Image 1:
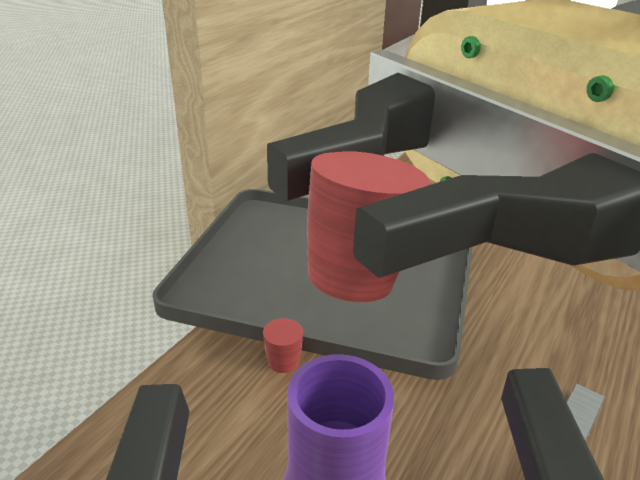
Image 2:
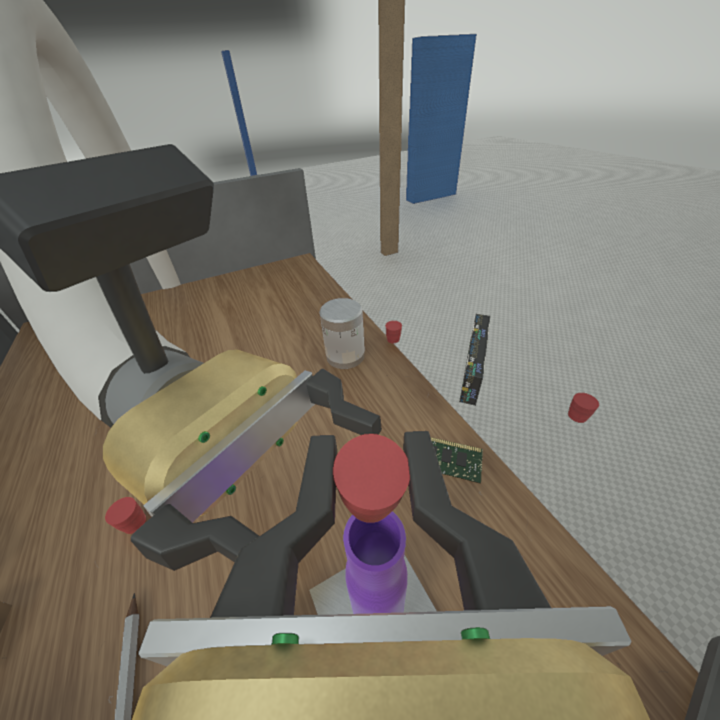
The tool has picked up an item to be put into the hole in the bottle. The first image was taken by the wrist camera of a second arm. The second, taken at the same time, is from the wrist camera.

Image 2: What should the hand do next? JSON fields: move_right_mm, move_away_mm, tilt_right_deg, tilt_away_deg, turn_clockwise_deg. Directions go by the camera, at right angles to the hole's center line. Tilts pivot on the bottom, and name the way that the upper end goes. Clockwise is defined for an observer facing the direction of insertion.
{"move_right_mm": 0.9, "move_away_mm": -0.1, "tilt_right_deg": -2, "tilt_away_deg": 9, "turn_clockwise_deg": 0}
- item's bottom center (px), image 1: (350, 279)
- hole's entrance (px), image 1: (340, 392)
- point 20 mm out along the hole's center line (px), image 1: (344, 332)
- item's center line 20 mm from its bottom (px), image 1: (366, 191)
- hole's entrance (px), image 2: (374, 536)
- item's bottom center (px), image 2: (369, 495)
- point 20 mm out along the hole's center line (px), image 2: (373, 515)
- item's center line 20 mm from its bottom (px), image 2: (371, 474)
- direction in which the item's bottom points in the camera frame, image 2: [0.01, 0.64, 0.76]
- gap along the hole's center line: 35.8 mm
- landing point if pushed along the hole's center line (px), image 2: (372, 535)
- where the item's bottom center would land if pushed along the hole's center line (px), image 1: (342, 395)
